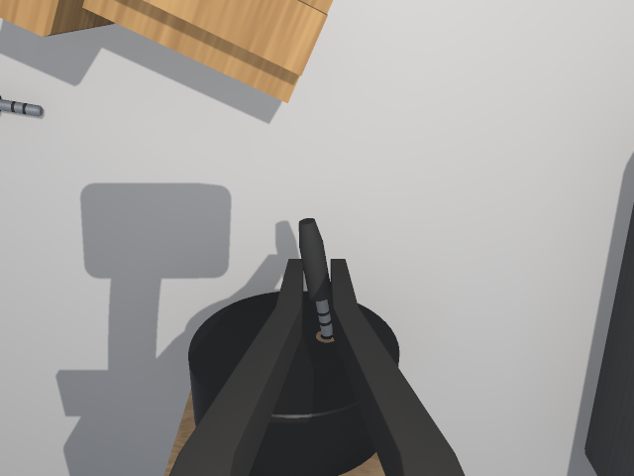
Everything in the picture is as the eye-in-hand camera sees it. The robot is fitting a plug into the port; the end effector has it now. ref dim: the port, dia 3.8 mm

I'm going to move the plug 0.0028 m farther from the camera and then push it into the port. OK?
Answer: No. Swing the plug's tail end 10° right, pivoting on its tip. Then make that move, and push it straight in.

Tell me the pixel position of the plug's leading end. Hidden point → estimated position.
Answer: (327, 334)

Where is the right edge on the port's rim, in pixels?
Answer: (332, 336)

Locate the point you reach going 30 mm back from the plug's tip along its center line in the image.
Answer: (311, 246)

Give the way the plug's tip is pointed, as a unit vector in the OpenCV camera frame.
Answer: [0.16, 0.90, 0.40]

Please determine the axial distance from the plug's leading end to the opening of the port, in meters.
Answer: 0.0026 m

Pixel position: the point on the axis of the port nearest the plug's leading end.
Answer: (326, 329)

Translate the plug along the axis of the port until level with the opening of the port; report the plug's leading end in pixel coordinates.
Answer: (327, 341)
